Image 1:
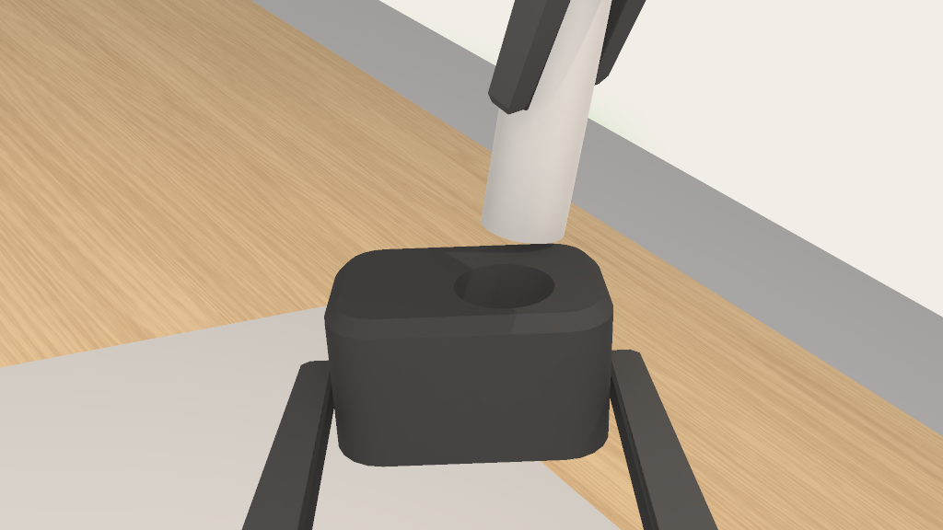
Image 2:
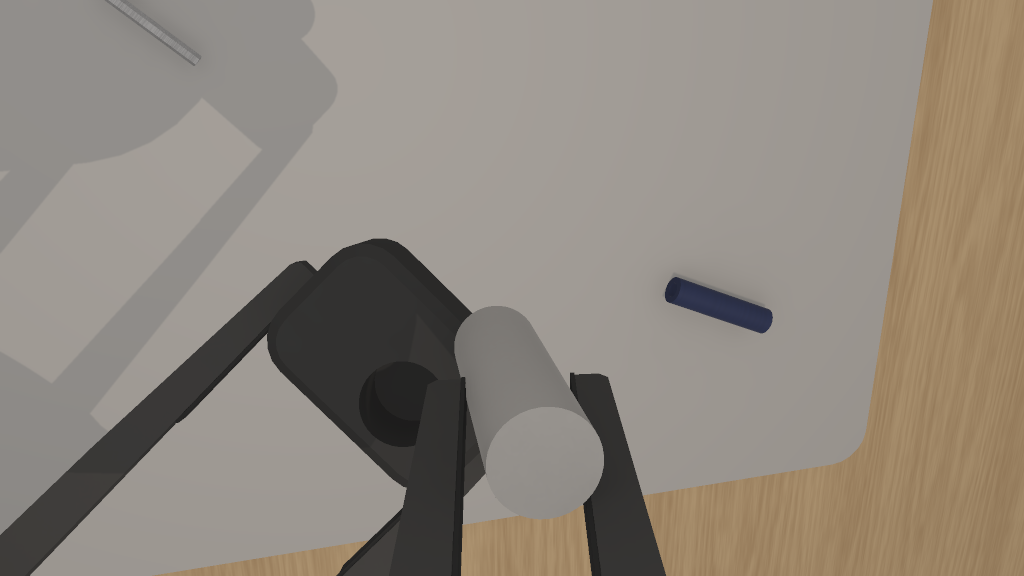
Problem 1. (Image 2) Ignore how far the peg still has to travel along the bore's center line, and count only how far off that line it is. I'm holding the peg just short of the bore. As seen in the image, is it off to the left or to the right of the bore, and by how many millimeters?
To the right, 16.9 mm
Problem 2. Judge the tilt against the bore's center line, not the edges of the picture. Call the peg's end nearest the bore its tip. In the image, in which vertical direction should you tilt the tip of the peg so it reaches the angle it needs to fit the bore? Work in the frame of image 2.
Down
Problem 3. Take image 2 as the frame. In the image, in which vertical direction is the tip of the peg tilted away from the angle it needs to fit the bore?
Up
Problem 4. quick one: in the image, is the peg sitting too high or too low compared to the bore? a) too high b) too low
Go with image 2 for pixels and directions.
a
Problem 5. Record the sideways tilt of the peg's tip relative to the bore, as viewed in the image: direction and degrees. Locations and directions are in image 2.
Left, 7°
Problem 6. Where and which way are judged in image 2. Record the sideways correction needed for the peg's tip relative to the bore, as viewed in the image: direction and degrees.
Right, 7°
